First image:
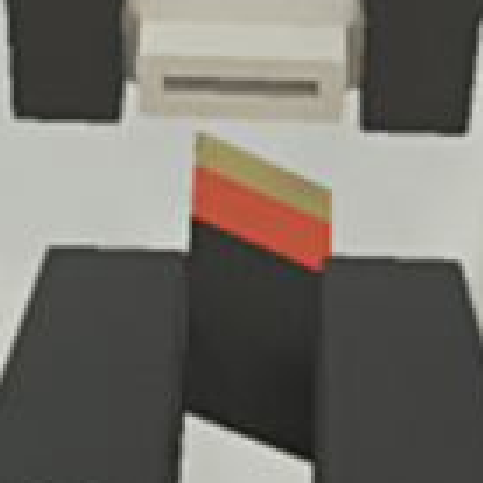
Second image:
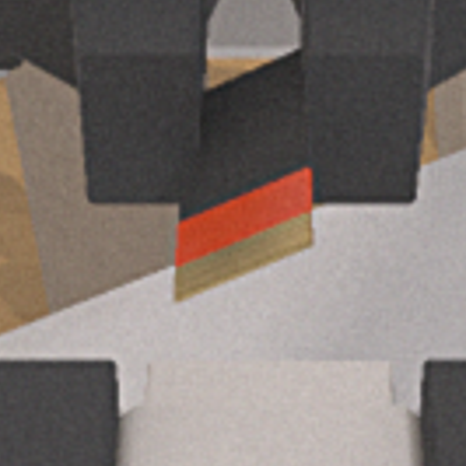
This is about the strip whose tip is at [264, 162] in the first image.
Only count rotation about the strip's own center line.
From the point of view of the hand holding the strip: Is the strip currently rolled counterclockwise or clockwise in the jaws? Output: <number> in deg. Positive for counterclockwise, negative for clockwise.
-26.2
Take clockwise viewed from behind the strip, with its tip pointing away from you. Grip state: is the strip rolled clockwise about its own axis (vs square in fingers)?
Yes
